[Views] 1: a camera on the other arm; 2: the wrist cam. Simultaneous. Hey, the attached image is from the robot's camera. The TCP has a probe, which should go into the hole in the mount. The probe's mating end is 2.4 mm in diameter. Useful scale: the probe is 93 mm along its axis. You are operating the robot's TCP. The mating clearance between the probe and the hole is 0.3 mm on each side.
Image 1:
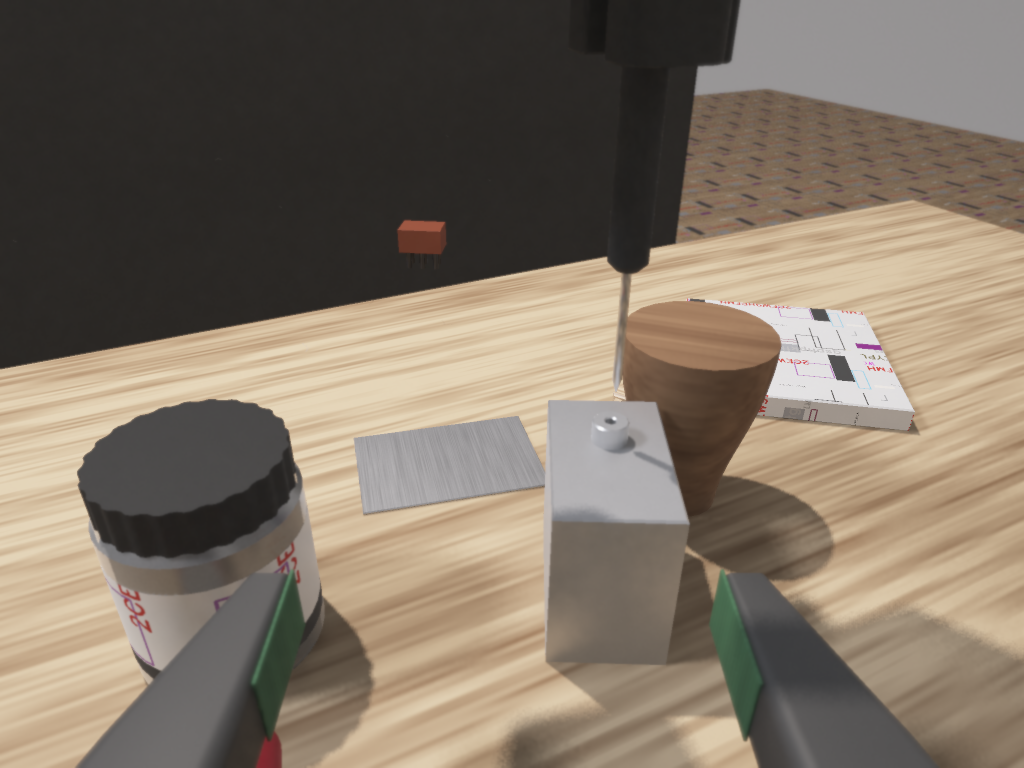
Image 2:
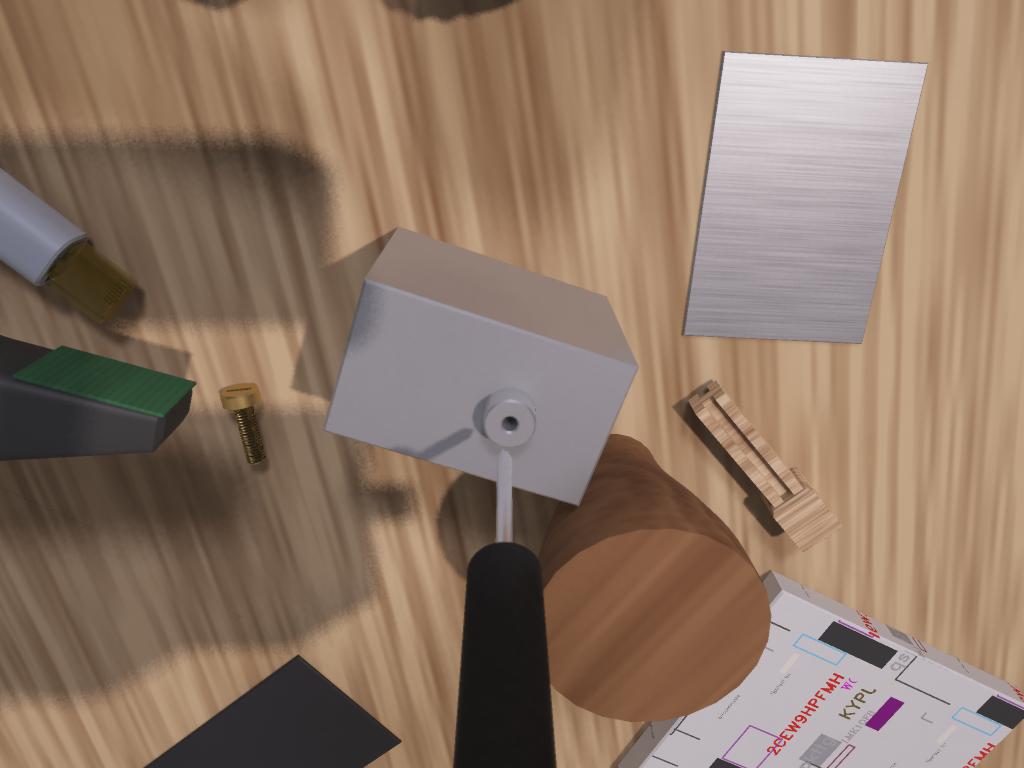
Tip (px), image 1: [615, 391]
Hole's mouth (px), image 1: [610, 420]
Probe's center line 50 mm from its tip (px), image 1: [633, 201]
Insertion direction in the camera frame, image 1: [0.00, 0.86, 0.51]
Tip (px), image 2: [504, 449]
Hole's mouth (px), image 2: [509, 424]
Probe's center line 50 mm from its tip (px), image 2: [504, 648]
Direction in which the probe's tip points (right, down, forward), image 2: [-0.01, -0.38, 0.93]
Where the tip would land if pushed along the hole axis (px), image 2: [504, 425]
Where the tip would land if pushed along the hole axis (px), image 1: [613, 422]
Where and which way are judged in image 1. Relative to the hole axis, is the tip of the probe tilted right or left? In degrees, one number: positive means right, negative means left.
0
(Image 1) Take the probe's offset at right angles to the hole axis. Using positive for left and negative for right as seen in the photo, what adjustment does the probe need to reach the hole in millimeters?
+0.6 mm
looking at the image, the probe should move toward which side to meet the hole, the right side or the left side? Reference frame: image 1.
the left side
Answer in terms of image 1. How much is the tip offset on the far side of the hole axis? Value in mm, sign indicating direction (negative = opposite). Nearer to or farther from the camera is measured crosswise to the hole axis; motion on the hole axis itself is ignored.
-0.9
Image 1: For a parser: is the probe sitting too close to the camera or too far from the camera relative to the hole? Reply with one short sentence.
It is too close to the camera.
